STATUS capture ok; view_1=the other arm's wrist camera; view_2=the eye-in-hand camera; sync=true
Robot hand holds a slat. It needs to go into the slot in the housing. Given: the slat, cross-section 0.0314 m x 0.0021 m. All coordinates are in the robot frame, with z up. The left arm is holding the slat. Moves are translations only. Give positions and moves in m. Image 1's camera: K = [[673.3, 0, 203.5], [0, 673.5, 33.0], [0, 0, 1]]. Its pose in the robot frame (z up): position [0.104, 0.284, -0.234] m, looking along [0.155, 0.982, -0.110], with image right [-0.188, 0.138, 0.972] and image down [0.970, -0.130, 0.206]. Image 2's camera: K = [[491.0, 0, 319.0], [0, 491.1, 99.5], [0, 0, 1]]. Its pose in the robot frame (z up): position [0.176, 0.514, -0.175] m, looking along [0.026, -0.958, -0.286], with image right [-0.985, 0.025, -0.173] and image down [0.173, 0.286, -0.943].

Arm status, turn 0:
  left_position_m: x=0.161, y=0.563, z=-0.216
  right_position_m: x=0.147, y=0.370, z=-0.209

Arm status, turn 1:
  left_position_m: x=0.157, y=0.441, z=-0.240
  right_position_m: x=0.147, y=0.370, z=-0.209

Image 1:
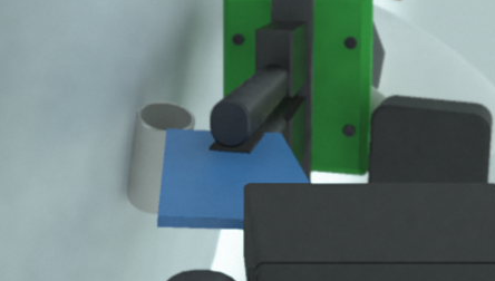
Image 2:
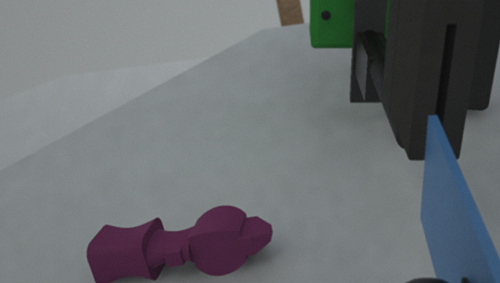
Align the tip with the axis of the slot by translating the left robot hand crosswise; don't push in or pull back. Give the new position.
x=0.150, y=0.444, z=-0.220

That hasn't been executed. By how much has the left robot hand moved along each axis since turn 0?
x=-0.004, y=-0.122, z=-0.024

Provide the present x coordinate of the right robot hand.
0.147
